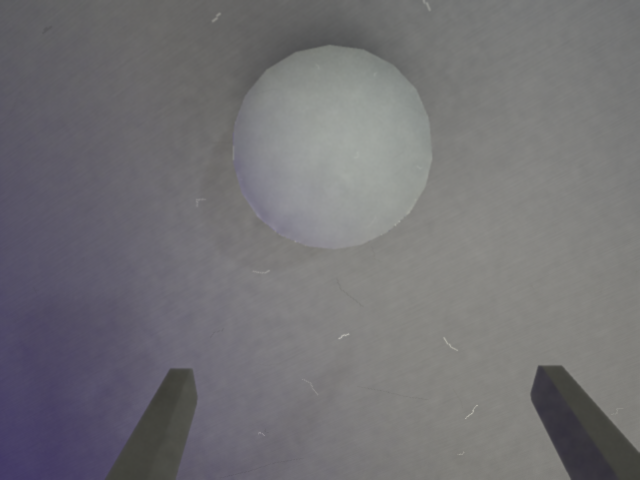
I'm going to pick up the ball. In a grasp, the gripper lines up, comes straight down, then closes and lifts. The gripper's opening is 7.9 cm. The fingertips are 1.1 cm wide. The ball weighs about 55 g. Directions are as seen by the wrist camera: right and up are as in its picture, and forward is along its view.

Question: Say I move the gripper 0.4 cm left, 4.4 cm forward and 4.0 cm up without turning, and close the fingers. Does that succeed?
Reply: No

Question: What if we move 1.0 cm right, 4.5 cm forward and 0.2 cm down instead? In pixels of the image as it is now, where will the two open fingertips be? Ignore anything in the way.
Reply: (263, 346) and (500, 344)

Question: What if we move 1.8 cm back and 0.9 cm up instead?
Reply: (168, 367) and (579, 364)

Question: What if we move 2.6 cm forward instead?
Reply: (220, 354) and (491, 351)

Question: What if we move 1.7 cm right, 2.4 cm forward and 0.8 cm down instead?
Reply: (279, 385) and (555, 383)

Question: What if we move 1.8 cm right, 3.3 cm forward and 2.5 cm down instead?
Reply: (284, 428) and (542, 426)

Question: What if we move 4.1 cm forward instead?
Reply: (230, 343) and (474, 341)

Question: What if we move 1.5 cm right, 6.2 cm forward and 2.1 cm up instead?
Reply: (281, 272) and (495, 271)
